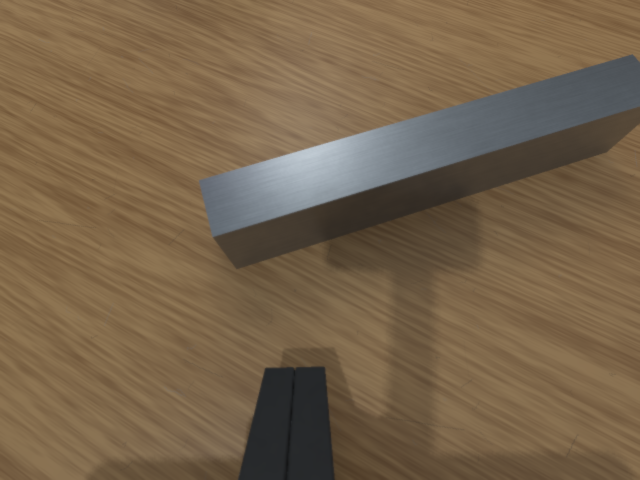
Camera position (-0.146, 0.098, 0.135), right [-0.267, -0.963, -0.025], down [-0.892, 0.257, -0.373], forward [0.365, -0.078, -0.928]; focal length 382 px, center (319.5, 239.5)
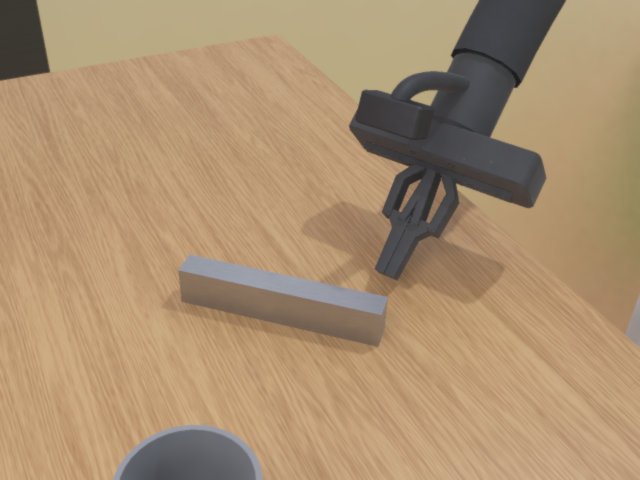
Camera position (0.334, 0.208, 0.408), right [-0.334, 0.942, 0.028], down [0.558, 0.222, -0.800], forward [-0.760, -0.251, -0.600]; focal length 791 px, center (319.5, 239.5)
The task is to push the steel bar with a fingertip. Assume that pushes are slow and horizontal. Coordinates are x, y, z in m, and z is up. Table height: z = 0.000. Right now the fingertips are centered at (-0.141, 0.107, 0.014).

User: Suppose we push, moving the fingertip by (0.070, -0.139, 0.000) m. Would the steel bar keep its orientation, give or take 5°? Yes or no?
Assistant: No
